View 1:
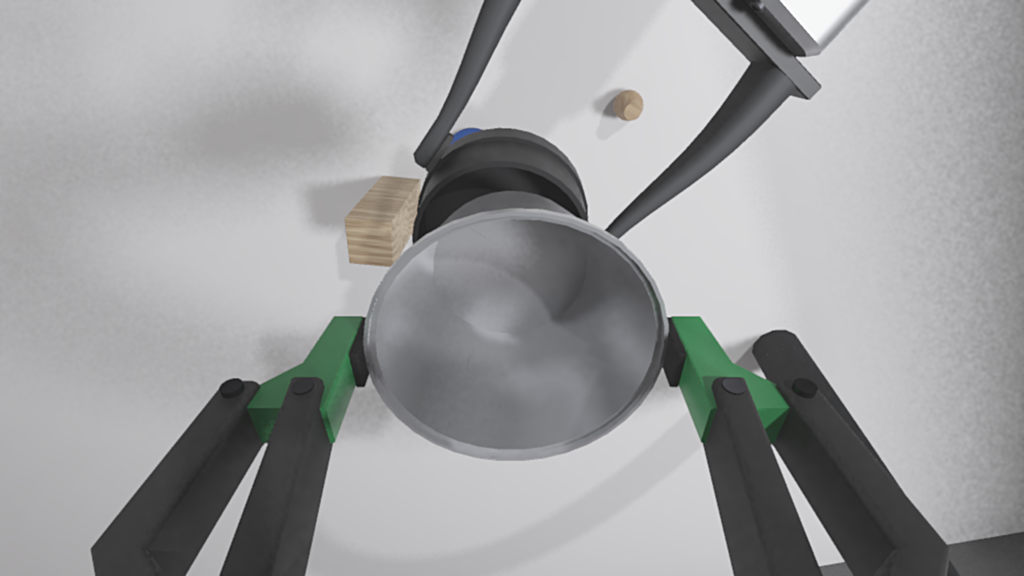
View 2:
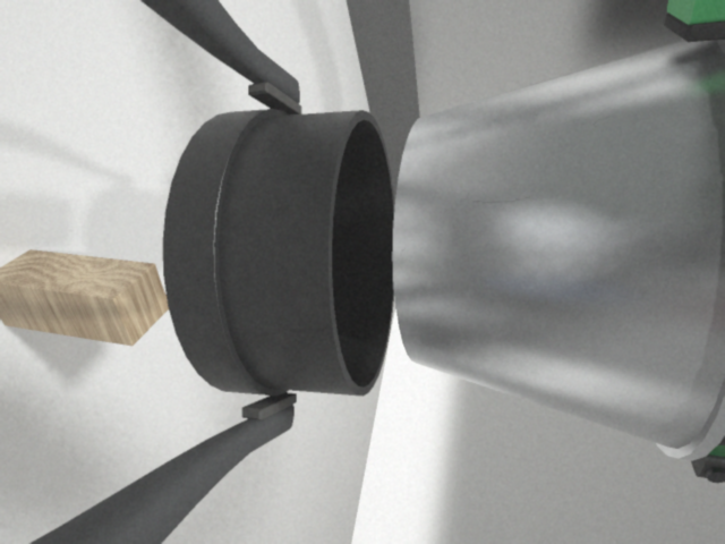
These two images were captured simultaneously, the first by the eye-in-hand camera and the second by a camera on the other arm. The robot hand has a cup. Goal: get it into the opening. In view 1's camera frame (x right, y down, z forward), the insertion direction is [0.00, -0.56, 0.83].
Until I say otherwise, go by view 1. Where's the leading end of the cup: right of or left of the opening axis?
right
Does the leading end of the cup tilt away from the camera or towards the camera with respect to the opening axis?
away
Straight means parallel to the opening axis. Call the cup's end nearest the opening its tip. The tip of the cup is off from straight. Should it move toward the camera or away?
toward
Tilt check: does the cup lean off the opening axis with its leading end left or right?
left
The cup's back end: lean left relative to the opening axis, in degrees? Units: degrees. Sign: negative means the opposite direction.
-2
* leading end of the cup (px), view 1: (510, 267)
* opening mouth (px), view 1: (501, 247)
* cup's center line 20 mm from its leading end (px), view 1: (512, 297)
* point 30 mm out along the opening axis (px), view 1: (500, 295)
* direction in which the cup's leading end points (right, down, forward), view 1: [-0.04, -0.49, 0.87]
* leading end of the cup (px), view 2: (426, 242)
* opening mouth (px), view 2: (371, 254)
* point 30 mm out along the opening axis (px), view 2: (505, 256)
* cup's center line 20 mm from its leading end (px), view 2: (520, 244)
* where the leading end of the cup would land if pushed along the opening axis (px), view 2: (370, 242)
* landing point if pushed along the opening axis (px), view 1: (510, 248)
